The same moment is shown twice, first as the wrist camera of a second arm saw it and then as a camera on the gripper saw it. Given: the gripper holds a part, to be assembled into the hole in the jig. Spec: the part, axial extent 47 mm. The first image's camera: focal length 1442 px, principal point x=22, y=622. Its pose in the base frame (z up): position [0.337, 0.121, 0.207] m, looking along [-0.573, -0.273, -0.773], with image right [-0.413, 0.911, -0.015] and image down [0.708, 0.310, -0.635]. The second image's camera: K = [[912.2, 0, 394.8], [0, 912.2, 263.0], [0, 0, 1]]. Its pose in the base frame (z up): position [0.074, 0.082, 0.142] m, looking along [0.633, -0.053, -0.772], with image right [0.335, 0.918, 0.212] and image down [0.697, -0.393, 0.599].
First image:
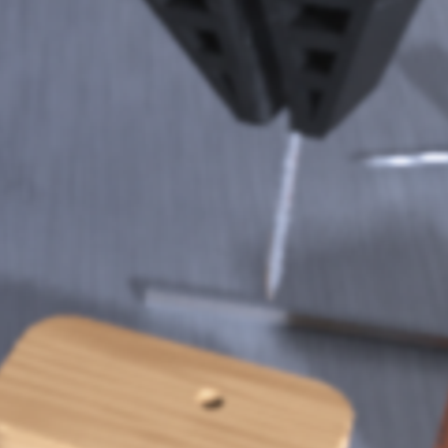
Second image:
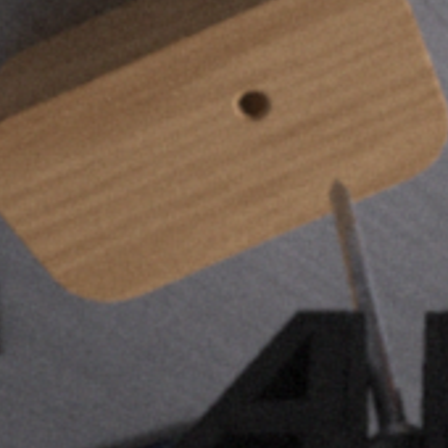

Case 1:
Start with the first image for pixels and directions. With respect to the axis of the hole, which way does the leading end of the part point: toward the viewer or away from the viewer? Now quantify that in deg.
5° toward

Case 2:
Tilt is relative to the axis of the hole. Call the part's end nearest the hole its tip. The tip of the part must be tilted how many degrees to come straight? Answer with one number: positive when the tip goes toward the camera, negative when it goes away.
-5°

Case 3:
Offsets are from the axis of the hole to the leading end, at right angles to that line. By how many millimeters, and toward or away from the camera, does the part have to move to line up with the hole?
2.2 mm away from the camera.

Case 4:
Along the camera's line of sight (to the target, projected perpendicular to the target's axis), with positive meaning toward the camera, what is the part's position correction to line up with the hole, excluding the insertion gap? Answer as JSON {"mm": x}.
{"mm": -2.2}
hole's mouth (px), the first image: x=210, y=399
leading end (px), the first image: x=269, y=299
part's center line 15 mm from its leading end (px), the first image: x=280, y=222
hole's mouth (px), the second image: x=252, y=105
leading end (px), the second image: x=336, y=179
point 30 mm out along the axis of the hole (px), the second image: x=275, y=222
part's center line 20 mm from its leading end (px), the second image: x=357, y=270
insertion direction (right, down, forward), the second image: [-0.21, -0.60, 0.77]
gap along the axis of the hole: 26.5 mm
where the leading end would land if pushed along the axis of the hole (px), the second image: x=306, y=82
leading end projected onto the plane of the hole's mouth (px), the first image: x=253, y=412

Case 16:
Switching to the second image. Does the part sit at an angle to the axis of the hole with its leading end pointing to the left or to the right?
right

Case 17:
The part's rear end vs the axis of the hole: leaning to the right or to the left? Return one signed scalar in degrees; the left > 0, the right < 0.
+2

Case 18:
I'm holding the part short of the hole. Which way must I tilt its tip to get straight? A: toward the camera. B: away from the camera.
A
